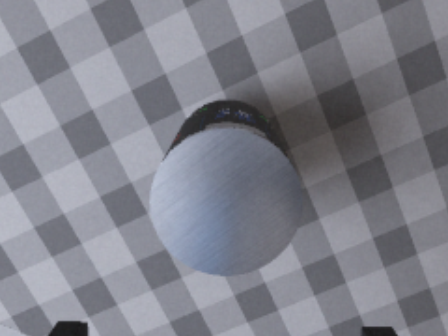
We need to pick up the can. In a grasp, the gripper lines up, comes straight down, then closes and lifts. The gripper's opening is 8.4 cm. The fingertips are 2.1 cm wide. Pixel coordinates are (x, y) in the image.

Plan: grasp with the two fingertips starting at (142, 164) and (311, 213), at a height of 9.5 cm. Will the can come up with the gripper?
Yes.
